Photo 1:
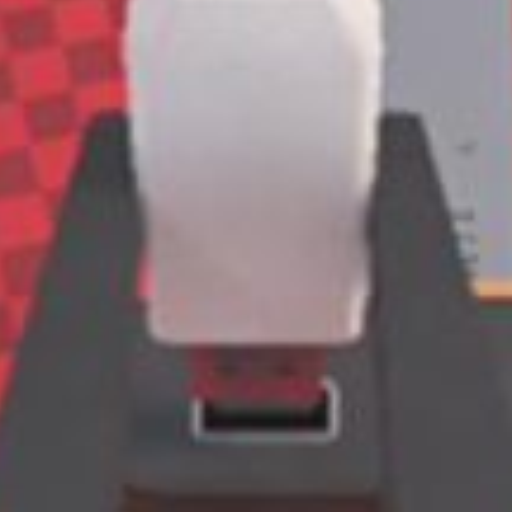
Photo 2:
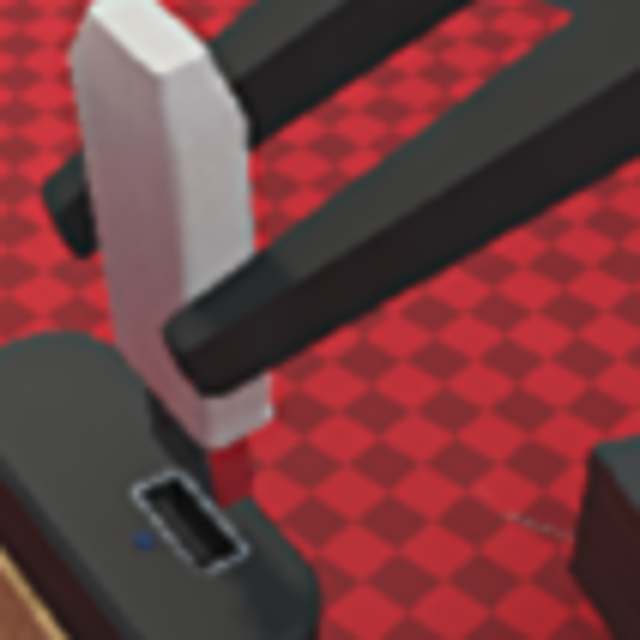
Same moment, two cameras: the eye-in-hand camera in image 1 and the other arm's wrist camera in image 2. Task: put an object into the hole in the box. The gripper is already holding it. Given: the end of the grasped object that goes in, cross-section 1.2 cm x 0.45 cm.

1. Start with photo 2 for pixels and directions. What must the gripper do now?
Tilt the object's tail end 6.0 deg right and 4.6 deg away from the camera, pivoting on its lower end. Move the object 1.2 mm left. Then push it straight in.
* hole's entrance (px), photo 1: [265, 410]
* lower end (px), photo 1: [256, 381]
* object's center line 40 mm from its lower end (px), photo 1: [253, 100]
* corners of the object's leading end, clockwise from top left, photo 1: [191, 360], [321, 361], [322, 403], [189, 402]
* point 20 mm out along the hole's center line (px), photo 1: [267, 318]
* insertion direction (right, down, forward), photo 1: [0.00, 0.50, 0.87]
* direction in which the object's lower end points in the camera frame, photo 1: [0.01, 0.61, 0.80]
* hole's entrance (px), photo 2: [189, 521]
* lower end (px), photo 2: [202, 464]
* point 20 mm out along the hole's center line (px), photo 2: [193, 374]
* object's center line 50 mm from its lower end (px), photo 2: [151, 67]
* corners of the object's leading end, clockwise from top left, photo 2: [151, 437], [189, 417], [255, 493], [216, 514]
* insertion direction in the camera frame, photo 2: [0.01, 0.81, 0.59]
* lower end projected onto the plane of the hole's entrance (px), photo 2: [200, 524]
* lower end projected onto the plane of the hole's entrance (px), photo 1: [255, 417]

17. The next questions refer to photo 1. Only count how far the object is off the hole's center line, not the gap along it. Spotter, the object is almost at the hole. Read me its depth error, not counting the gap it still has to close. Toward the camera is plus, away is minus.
+0.8 mm

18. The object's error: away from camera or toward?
Toward the camera.
